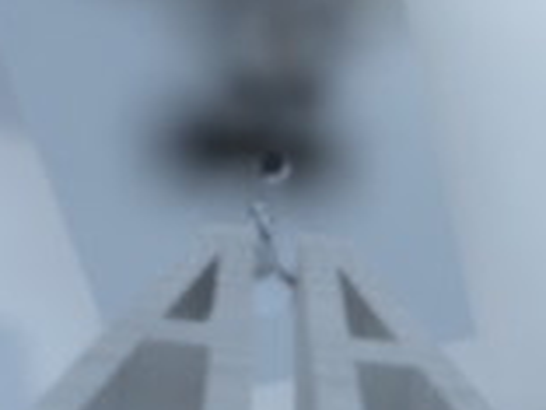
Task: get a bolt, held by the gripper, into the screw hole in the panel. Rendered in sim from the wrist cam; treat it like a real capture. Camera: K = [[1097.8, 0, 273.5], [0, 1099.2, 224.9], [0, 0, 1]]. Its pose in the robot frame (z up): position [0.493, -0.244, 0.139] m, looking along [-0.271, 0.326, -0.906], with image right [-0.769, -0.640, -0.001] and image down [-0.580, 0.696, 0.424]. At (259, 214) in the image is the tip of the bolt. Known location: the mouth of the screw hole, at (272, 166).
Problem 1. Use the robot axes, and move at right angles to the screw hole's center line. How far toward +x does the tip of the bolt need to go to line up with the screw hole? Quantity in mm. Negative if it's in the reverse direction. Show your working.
Move to the right ≈ 1.4 mm, along [-0.78, -0.63, 0.00]
Move further from the camera ≈ 0.4 mm, along [-0.63, 0.78, 0.00]
x: 1.4 × -0.78 + 0.4 × -0.63 = -1.3 mm
Answer: -1.3

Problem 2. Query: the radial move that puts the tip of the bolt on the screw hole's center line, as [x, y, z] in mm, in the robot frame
[-1.3, -0.6, 0.0]

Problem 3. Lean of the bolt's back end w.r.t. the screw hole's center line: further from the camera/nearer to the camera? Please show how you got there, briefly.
Leading end at (259, 214)
10 mm back along its center line: (266, 260)
If it were straight, that would be at (258, 255)
The difference has a component of 5.9 px further from the camera
At about 8.62 px/mm, that's 5.9 / 8.62 = 0.7 mm
Its back end leans asin(0.7 / 10) = 4° that way, so its leading end points nearer to the camera
Answer: Further

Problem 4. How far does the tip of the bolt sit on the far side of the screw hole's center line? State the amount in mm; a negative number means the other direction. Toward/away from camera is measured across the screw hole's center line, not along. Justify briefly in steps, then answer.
Leading end at (259, 214), screw hole at (272, 166)
Gap along the axis ≈ 15.5 mm
Pushed straight in, it lands at (261, 163)
Its miss has a component of 2.9 px nearer to the camera
Scale that way ≈ 7.46 px/mm
Offset = 2.9 / 7.46 = 0.4 mm
Answer: -0.4

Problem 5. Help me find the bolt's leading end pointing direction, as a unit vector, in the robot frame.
[0.10, 0.00, -0.99]

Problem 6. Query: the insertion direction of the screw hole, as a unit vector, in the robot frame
[0.00, 0.00, -1.00]
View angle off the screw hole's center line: 22 degrees
